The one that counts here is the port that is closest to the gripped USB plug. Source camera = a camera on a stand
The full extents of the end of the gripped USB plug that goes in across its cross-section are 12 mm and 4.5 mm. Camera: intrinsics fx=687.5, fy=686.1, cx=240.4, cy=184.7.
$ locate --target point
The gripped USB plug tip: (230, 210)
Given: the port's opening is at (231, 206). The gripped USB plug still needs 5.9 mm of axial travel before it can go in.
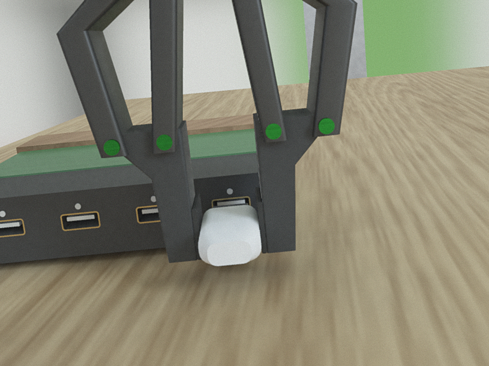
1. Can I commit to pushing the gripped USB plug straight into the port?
Yes. It's lined up and straight, so guide it straight in.
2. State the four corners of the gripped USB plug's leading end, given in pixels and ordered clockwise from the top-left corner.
(212, 206), (247, 202), (248, 215), (213, 218)
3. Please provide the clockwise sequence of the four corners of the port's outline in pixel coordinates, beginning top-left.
(212, 200), (248, 197), (250, 211), (214, 215)
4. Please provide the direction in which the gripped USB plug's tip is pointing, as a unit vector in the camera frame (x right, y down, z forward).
[-0.01, -0.22, 0.98]
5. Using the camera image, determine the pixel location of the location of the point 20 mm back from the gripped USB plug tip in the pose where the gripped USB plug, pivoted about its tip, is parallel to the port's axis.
(230, 226)
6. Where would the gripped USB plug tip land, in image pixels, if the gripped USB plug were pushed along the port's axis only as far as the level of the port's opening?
(230, 206)
